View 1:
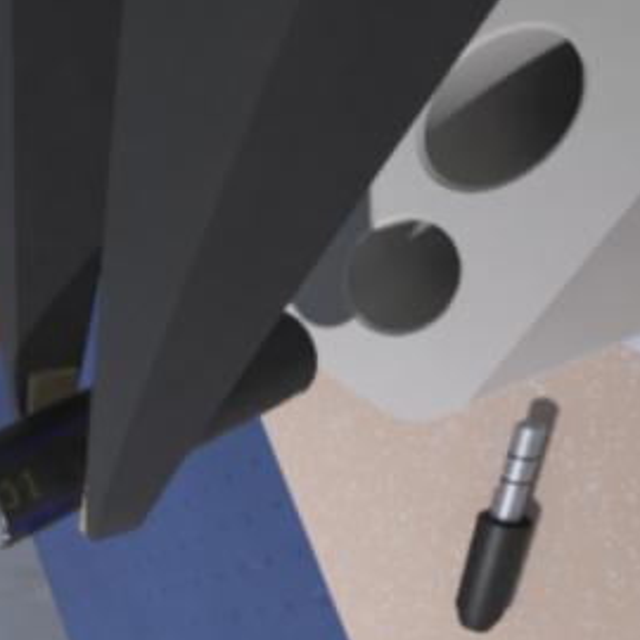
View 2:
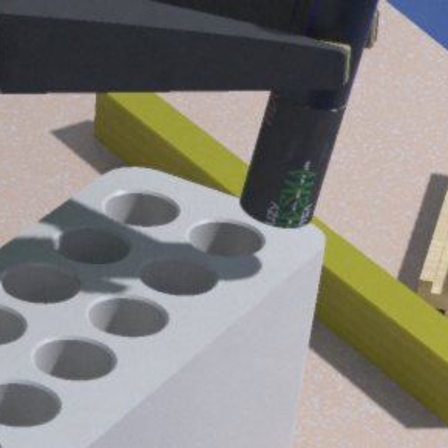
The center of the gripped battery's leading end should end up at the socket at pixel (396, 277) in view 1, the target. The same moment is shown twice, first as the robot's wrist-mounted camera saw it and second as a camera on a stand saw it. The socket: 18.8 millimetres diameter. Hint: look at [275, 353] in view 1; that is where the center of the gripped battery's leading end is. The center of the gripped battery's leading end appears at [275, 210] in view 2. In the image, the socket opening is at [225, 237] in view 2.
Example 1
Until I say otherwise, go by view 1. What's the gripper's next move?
Tilt the gripped battery's tail end 6.9 deg toward the top of the picture, pivoting on its leading end. Shift the gripped battery 6.5 mm toward the top of the picture and 14.2 mm nearer to the camera. Then guide it straight in.
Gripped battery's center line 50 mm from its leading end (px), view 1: [55, 461]
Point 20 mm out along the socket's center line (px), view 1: [310, 303]
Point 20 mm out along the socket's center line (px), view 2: [235, 166]
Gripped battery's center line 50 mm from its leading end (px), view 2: [330, 23]
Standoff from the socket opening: 14.7 mm
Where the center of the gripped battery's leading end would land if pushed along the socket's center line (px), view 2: [267, 263]
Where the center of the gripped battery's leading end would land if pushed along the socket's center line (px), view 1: [332, 335]
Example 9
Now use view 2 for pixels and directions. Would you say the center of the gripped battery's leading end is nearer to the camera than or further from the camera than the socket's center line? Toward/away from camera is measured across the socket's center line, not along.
Nearer
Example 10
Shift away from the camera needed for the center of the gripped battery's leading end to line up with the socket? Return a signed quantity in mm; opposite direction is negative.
10.9
